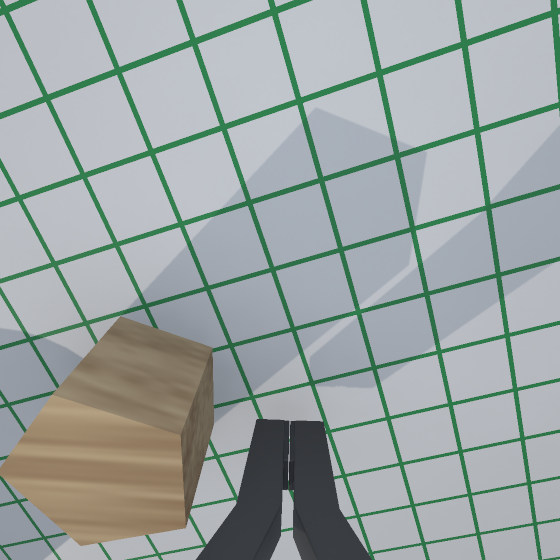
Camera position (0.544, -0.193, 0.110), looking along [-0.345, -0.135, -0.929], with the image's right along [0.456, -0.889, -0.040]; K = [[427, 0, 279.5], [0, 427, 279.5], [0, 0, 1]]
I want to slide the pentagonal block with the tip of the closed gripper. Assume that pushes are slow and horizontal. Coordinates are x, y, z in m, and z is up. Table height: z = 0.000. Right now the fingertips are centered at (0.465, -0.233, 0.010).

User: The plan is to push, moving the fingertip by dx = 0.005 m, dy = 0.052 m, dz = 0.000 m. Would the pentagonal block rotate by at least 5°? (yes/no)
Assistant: yes

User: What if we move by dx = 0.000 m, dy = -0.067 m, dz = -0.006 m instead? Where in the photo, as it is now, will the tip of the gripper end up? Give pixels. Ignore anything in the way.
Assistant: (470, 500)
